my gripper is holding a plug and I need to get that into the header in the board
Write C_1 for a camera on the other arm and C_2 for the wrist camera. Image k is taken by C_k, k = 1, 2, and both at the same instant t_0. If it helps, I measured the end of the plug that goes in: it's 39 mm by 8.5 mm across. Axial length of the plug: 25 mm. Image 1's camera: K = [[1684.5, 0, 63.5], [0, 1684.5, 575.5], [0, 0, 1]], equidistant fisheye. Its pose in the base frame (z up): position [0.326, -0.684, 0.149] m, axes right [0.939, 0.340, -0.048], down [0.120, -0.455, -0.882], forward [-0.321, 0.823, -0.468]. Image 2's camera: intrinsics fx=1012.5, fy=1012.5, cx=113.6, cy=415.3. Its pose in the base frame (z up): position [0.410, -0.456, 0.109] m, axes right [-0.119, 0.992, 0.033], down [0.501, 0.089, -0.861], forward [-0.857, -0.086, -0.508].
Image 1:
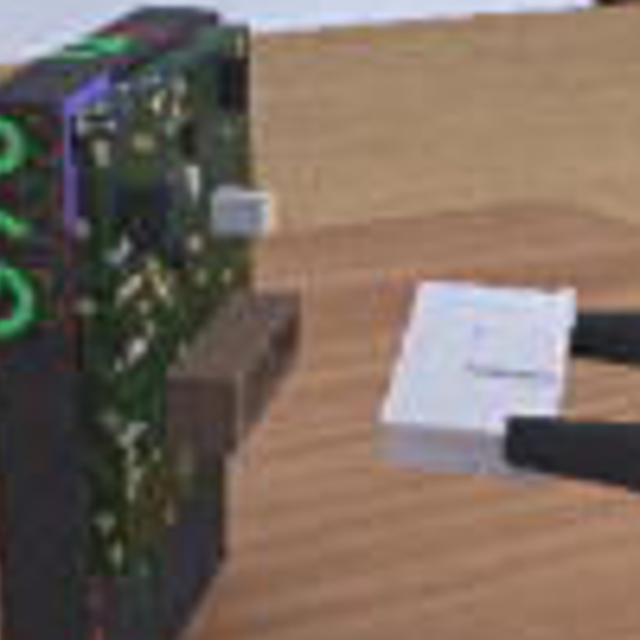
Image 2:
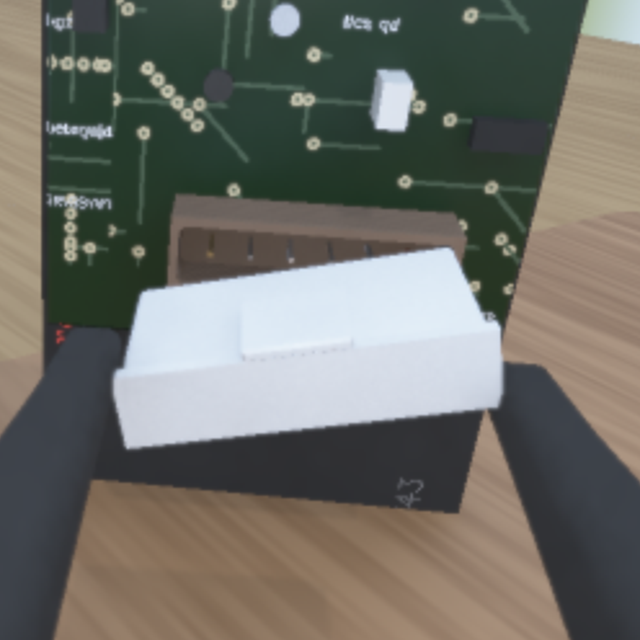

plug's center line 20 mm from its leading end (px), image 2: (301, 372)
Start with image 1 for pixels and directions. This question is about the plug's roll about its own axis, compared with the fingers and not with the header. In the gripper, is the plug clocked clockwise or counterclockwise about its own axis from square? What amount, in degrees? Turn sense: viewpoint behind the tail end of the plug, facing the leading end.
counterclockwise, 14°
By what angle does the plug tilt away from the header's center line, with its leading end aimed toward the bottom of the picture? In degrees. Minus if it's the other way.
0
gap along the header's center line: 21.4 mm
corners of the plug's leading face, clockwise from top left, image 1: (420, 279), (420, 323), (378, 467), (378, 420)
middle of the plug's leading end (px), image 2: (295, 300)
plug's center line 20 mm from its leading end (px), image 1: (531, 381)
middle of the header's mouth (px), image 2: (312, 265)
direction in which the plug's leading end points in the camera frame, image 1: [-0.94, -0.12, 0.32]
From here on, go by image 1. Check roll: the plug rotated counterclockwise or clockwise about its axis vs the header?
counterclockwise
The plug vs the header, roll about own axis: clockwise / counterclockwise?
counterclockwise
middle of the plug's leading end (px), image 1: (401, 368)
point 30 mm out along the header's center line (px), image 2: (323, 357)
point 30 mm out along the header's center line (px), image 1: (458, 387)
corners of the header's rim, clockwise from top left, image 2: (179, 226), (456, 246), (443, 305), (175, 284)
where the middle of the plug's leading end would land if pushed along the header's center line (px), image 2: (290, 240)
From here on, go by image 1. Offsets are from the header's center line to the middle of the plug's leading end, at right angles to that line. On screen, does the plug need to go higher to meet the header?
No
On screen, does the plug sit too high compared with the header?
Yes
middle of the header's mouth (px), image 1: (270, 369)
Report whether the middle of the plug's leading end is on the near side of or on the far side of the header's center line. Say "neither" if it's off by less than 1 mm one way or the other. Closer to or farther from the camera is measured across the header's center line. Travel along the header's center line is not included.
near side
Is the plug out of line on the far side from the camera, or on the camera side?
On the camera side, 4.7 mm.
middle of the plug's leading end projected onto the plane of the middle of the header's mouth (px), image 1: (264, 355)
